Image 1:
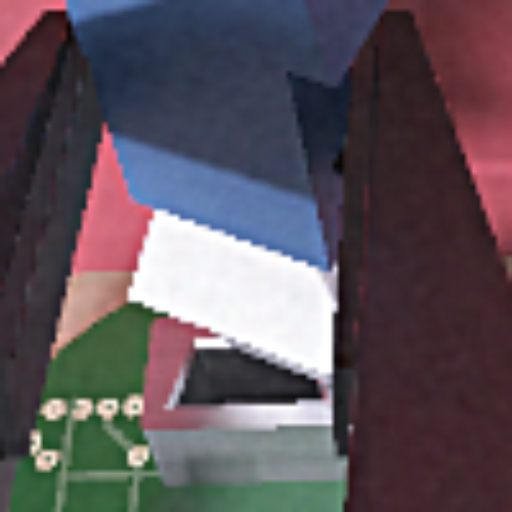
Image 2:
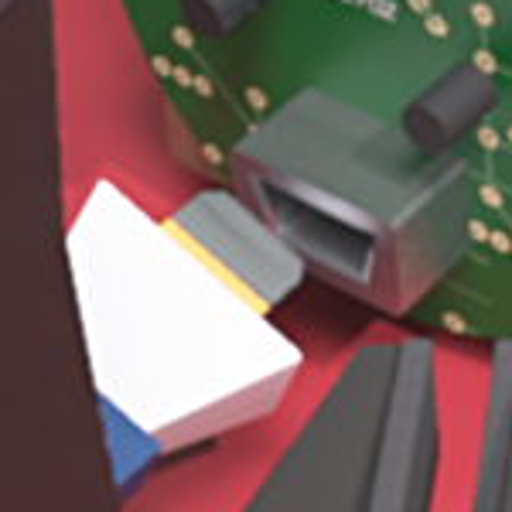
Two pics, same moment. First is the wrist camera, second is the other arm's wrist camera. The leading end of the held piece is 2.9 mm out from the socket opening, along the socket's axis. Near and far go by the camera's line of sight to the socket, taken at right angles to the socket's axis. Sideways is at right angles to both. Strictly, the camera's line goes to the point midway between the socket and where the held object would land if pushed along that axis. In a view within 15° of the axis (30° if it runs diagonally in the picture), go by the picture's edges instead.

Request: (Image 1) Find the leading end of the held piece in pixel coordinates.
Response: [290, 347]
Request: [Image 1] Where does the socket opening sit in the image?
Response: [250, 370]
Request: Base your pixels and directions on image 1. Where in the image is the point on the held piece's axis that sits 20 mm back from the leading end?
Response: [257, 217]
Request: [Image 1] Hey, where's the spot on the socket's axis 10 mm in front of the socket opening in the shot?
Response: [233, 309]
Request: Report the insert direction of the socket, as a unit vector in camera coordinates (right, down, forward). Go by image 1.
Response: [0.07, 0.67, 0.74]
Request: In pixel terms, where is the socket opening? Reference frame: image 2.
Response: [315, 232]
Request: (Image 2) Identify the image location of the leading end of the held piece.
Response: [259, 237]
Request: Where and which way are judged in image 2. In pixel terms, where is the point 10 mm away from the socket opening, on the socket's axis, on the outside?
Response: [238, 299]
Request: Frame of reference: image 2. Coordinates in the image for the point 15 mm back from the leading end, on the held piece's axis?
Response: [139, 338]
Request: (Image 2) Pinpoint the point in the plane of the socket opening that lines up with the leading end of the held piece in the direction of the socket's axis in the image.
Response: [281, 218]
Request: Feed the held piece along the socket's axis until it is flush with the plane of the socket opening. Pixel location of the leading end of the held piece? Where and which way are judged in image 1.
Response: [295, 364]
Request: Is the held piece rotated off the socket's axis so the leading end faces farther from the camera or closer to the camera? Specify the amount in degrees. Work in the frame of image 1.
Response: 0°
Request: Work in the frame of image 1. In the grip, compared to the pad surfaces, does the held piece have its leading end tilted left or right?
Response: Right
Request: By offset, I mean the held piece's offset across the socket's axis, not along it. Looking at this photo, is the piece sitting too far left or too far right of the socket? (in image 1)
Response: It's sitting too far right.
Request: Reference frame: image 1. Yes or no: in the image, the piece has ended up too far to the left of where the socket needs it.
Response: No
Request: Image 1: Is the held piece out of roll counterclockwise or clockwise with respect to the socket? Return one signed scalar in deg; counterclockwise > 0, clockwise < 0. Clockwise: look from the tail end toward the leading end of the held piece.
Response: -24
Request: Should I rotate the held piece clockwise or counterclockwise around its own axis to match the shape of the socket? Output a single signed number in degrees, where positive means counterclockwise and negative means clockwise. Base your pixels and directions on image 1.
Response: 24
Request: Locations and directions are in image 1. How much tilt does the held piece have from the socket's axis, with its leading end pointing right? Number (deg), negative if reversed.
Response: 0
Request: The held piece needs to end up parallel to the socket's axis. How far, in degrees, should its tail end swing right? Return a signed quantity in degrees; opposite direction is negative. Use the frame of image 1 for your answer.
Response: 0
